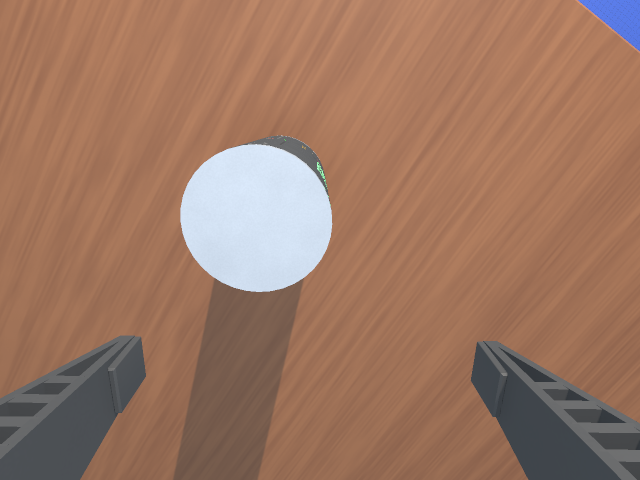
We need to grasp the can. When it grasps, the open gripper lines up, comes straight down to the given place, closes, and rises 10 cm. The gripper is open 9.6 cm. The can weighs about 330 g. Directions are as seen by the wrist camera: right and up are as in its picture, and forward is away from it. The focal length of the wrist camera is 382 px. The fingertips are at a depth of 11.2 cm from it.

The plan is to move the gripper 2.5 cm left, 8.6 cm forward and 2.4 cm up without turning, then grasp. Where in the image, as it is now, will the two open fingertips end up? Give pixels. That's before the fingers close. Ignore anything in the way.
(172, 258) and (358, 261)

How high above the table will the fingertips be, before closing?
9.8 cm

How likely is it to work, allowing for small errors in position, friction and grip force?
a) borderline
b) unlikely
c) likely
a
